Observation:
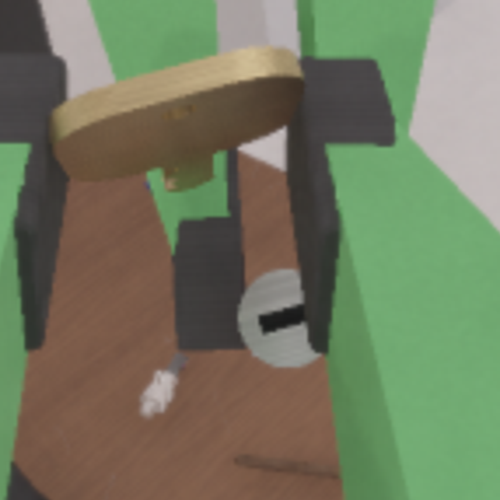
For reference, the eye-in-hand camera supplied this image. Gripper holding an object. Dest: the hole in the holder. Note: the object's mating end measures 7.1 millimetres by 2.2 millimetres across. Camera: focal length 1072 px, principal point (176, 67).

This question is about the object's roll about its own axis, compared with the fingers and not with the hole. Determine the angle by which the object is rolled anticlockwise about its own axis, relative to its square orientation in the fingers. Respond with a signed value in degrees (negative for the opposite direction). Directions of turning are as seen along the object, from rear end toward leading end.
16
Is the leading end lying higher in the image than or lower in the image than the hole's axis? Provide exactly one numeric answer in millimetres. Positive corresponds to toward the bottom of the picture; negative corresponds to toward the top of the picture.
-19
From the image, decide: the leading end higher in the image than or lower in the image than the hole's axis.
higher
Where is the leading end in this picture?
(187, 182)
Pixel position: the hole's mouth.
(286, 317)
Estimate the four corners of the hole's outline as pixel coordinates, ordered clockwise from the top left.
(257, 315), (310, 300), (316, 319), (262, 335)
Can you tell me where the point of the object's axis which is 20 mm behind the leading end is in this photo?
(182, 148)
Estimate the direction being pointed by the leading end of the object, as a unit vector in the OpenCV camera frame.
[0.04, 0.31, 0.95]
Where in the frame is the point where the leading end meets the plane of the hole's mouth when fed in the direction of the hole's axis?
(188, 184)
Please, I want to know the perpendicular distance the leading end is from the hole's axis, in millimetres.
23
